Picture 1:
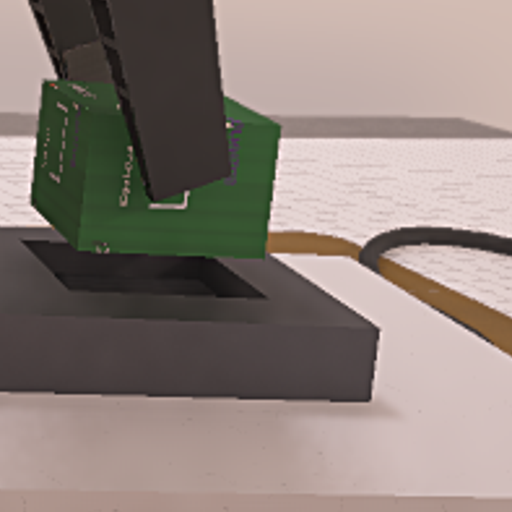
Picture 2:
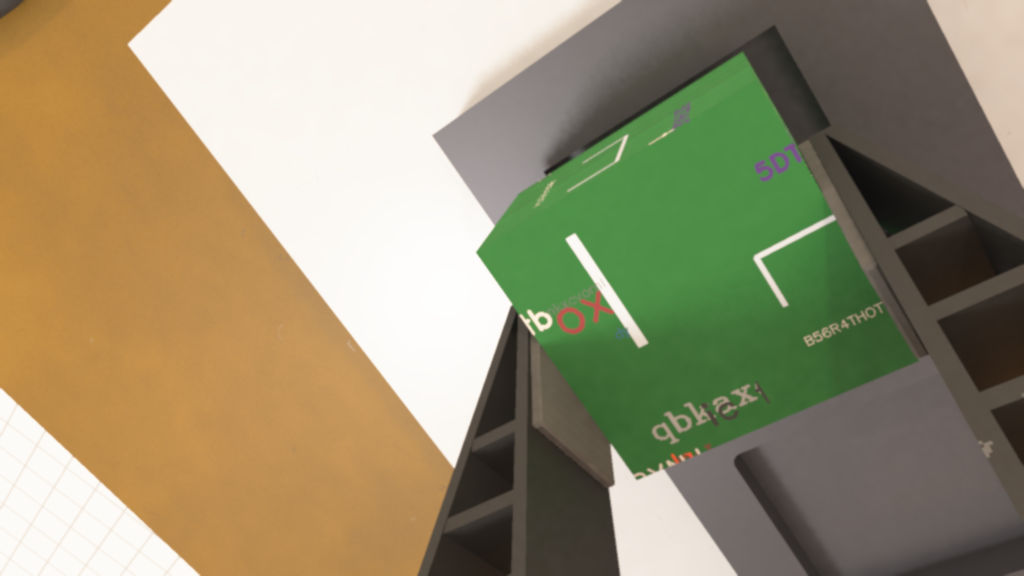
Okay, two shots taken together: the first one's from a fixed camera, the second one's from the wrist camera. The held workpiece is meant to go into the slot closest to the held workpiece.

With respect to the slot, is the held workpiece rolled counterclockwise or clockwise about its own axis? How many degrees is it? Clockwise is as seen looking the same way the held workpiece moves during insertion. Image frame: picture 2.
0°
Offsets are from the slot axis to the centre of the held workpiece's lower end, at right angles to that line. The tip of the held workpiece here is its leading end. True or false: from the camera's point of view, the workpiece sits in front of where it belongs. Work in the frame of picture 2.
False
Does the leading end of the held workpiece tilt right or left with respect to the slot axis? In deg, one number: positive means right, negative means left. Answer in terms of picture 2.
-1
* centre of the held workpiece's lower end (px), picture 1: (142, 230)
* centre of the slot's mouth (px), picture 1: (139, 268)
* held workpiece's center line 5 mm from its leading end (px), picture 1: (145, 208)
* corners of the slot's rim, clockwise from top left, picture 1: (19, 239), (201, 248), (270, 299), (69, 291)
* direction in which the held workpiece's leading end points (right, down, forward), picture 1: [-0.10, 0.98, 0.16]
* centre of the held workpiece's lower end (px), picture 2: (690, 233)
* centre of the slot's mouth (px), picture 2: (718, 212)
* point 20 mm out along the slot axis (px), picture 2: (720, 254)
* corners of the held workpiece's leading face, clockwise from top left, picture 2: (518, 193), (742, 51), (872, 275), (647, 382)
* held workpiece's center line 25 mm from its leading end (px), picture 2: (689, 294)
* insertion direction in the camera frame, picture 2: [0.22, -0.39, 0.89]
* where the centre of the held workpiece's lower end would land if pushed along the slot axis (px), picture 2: (691, 219)
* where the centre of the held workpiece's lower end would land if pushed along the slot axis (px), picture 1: (138, 263)
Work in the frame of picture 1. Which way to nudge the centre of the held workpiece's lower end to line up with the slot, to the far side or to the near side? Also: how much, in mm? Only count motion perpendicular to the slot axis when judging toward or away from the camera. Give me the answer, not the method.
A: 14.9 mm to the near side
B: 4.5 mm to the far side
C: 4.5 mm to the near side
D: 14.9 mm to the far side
C
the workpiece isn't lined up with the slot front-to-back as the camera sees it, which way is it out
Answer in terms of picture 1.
back, away from the camera
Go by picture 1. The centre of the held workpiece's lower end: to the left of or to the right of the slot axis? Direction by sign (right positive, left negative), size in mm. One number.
-0.3
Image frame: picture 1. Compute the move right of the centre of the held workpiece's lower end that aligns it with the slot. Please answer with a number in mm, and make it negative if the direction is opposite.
0.3
